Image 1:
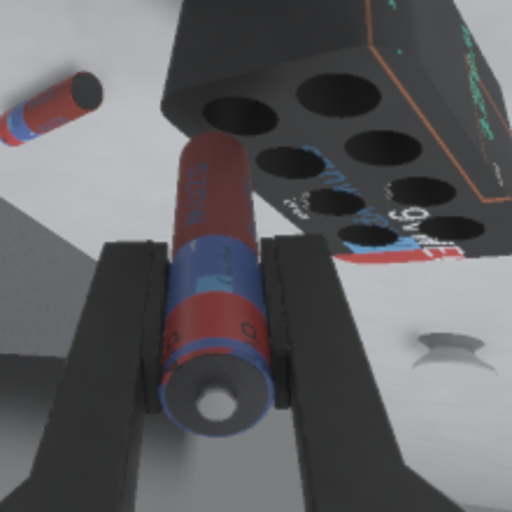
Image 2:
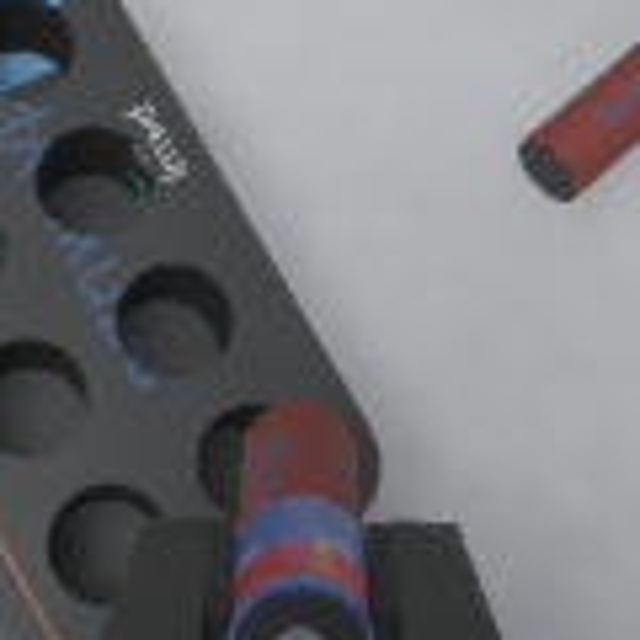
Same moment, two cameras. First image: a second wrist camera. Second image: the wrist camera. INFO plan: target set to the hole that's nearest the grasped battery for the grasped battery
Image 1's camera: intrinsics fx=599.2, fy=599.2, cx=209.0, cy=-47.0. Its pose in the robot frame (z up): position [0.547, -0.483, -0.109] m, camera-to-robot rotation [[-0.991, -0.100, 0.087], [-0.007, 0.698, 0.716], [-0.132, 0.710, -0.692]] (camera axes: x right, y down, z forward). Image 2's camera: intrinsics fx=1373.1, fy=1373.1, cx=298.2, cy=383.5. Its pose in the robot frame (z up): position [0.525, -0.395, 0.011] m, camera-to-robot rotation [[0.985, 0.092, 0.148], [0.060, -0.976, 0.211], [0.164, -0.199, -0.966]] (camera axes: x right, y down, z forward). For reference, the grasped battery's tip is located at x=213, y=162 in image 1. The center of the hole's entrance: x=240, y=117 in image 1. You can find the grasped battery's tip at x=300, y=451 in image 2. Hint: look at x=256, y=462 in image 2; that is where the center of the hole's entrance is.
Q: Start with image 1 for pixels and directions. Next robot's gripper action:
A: Tilt the grasped battery's back end 5.4° to the left and 32.0° away from the viewer, pivoting on its leading end. Move the grasped battery 4.4 mm to the right. Then slide it straight in.
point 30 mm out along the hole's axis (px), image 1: x=224, y=265
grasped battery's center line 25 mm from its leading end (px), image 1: x=215, y=250
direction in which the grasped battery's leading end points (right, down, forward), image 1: [0.00, -0.24, 0.97]
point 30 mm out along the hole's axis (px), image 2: x=290, y=425
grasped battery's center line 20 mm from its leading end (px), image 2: x=300, y=516
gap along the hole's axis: 10.7 mm
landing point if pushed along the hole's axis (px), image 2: x=287, y=462
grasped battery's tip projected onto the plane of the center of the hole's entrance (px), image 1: x=220, y=115
